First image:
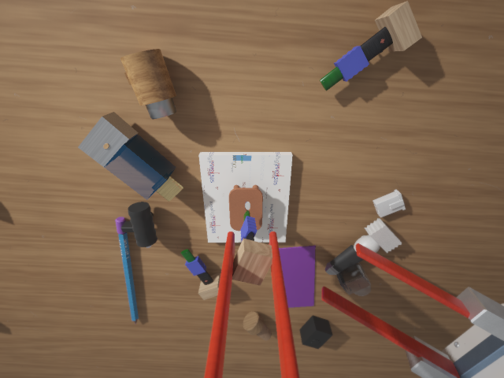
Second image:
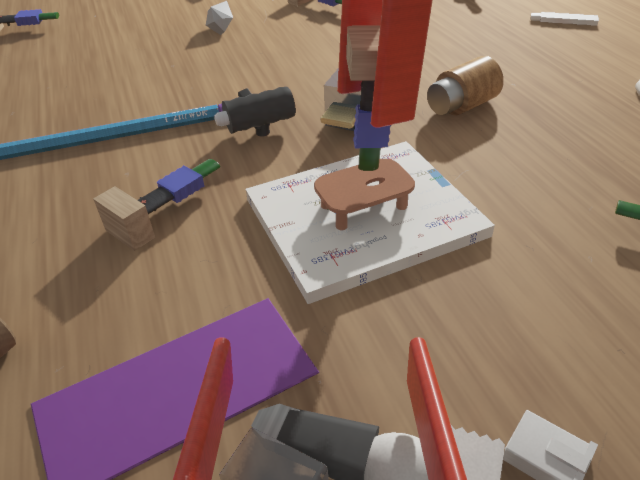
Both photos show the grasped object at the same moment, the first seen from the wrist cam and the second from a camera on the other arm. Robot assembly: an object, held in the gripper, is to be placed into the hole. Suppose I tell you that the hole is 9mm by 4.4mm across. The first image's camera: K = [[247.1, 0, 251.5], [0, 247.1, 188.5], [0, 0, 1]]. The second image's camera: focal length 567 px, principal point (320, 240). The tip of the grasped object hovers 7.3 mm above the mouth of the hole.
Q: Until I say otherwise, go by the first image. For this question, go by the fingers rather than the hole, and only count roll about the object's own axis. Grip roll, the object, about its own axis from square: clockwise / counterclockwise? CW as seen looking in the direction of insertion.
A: clockwise
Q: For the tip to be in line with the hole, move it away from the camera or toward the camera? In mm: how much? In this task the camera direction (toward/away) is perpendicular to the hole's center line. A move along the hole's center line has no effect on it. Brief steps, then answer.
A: The first image: tip at (246, 214), hole at (247, 206)
The second image: tip at (368, 168), hole at (375, 181)
Let g be the gap along the axis, d the offset away from the first image's camera, and s the offset to the right in the first image
s ≈ -0.7 mm
In the first image it looks 6.4 mm out along the axis: 0.53 g + 0.85 d = 6.4
In the second image it looks 5.3 mm out along the axis: 0.8 g - 0.28 d - 0.53 s = 5.3
Solving: g = 7.2 mm, d = 3.0 mm
=> 3.0 mm toward
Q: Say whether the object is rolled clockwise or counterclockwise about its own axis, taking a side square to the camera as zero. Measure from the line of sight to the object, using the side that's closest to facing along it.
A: clockwise
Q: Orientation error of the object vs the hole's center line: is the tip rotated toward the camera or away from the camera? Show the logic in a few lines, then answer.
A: Tip at (246, 214)
50 mm back along its center line: (251, 261)
If it were straight, that would be at (245, 263)
The difference has a component of 1.9 px toward the camera
At about 1.29 px/mm, that's 1.9 / 1.29 = 1.5 mm
Its tail end leans asin(1.5 / 50) = 2° that way, so its tip points away from the camera
=> away
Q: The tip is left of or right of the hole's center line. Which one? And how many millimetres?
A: 0.7 mm left
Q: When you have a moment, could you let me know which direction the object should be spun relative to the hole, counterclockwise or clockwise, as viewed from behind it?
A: Counterclockwise
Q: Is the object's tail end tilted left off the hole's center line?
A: no
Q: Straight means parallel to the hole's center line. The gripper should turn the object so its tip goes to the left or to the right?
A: So the tip goes to the right.
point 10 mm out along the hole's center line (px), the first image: (247, 213)
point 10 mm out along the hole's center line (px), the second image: (375, 161)
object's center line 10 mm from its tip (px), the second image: (370, 148)
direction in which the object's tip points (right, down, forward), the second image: [-0.02, 0.69, 0.72]
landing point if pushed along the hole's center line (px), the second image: (367, 182)
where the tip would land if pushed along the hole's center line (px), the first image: (246, 209)
